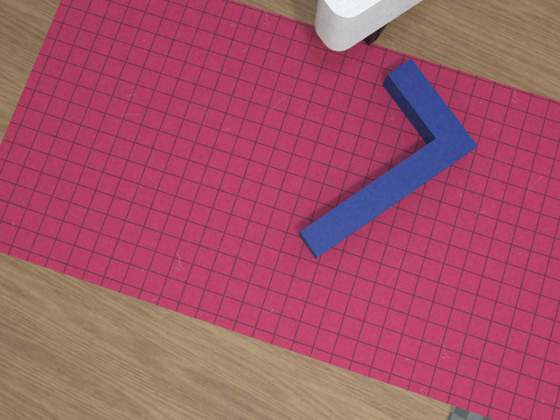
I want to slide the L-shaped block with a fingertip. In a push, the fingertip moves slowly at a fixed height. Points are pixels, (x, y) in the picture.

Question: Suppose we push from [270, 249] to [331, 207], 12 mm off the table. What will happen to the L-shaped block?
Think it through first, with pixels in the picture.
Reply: In the picture, it goes mostly right.
The center of mass is at [397, 164].
The push's line passes through the center of mass.
Pushing right, through the center of mass, slides it with almost no turn.
Answer: It slides along with almost no turn.
